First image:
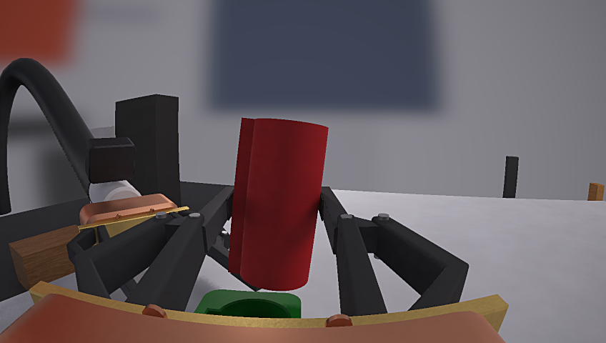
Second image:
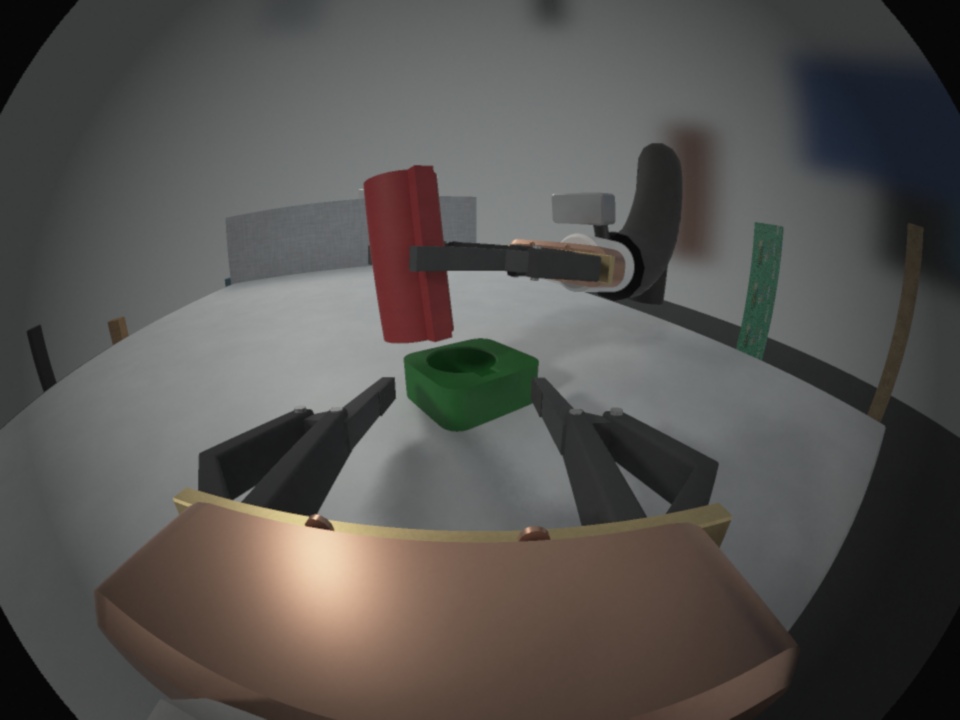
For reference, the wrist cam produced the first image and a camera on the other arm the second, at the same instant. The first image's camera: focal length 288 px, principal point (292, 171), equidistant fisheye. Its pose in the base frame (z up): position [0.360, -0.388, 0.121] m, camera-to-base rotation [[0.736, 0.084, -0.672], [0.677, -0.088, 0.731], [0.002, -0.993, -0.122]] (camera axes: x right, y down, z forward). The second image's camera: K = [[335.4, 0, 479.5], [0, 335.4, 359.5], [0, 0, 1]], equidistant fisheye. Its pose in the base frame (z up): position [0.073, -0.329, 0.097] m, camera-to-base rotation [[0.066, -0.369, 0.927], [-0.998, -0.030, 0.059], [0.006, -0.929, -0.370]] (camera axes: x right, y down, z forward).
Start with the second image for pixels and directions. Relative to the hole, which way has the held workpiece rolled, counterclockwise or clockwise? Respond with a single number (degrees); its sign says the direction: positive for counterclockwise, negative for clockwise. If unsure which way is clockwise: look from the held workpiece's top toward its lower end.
2

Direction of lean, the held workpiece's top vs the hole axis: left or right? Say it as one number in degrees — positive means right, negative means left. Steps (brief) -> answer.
Lower end at (418, 333)
50 mm back along its center line: (407, 244)
If it were straight, that would be at (415, 244)
The difference has a component of 9.0 px left
At about 1.85 px/mm, that's 9.0 / 1.85 = 4.9 mm
Its top leans asin(4.9 / 50) = 6° that way, so its lower end points right
Answer: -6

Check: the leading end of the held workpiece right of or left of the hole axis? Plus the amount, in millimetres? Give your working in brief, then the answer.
Lower end at (418, 333), hole at (462, 358)
Gap along the axis ≈ 16.8 mm
Pushed straight in, it lands at (420, 361)
Its miss has a component of 41.6 px left
Scale that way ≈ 1.71 px/mm
Offset = 41.6 / 1.71 = 24.3 mm
Answer: left, 24.3 mm

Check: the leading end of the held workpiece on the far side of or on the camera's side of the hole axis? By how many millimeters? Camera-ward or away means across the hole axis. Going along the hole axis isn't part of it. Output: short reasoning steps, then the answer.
The second image: lower end at (418, 333), hole at (462, 358)
The first image: lower end at (274, 274), hole at (252, 318)
Let g be the gap along the axis, d the offset away from the second image's camera, and s the offset to the right in the second image
s ≈ -24.4 mm
In the second image it looks 14.3 mm out along the axis: 0.93 g + 0.36 d + 0.02 s = 14.3
In the first image it looks 14.5 mm across the axis (right is positive): 0.75 d - 0.66 s = 14.5
Solving: g = 16.7 mm, d = -2.1 mm
Answer: camera's side, 2.1 mm

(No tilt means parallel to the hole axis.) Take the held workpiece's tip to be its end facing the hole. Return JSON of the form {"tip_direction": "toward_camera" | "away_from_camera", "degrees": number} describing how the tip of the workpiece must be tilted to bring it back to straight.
{"tip_direction": "away_from_camera", "degrees": 4}

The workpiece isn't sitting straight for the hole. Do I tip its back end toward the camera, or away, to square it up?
Toward
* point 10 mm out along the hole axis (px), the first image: (251, 303)
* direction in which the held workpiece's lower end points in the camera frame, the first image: [-0.12, 0.99, 0.08]
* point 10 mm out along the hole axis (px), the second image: (461, 342)
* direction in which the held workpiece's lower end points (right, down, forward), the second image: [0.10, 0.95, 0.31]
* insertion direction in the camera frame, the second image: [-0.01, 0.93, 0.37]
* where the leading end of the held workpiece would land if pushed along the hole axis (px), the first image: (274, 298)

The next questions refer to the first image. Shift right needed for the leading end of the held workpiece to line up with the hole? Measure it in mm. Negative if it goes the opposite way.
-13.5

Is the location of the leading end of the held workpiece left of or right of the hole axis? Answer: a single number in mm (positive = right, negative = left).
13.5

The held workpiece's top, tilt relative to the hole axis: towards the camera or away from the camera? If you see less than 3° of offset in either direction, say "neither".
neither

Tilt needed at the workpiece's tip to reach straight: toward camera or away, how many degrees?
Away, 2°
